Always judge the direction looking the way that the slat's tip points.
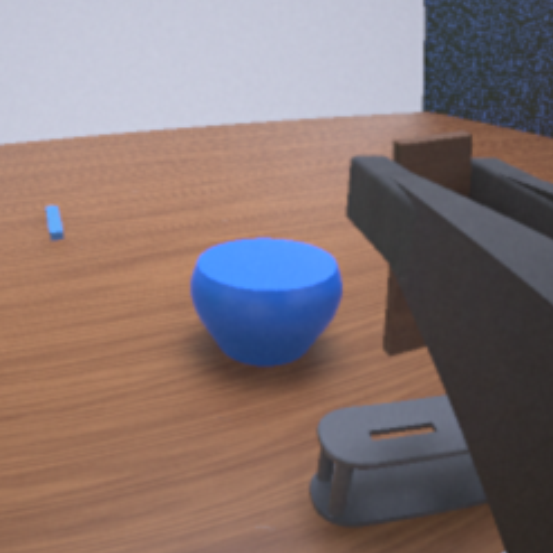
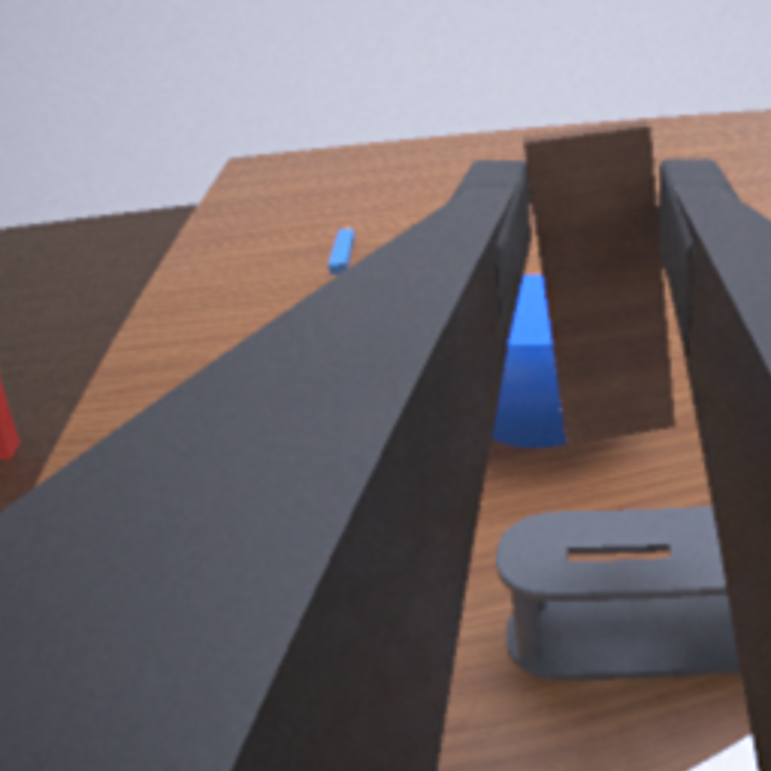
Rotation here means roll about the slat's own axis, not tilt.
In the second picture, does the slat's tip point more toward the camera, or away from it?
away
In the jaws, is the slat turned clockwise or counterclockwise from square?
counterclockwise
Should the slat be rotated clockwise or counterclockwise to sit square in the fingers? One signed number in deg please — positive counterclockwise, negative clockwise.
-7
